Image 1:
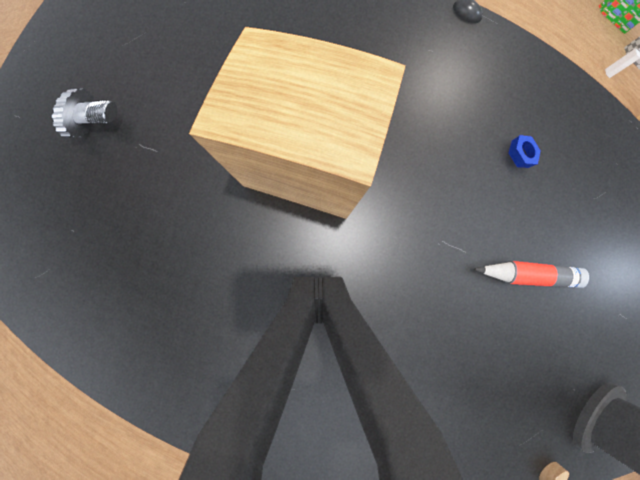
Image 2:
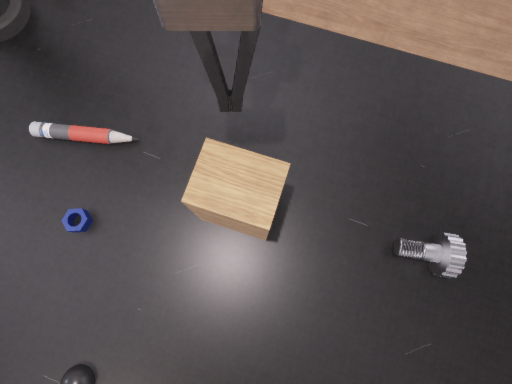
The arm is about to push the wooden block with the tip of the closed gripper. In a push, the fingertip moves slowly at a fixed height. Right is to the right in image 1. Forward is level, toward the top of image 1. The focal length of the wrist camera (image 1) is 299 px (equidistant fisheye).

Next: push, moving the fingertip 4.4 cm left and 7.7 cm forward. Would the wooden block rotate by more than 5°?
Yes.
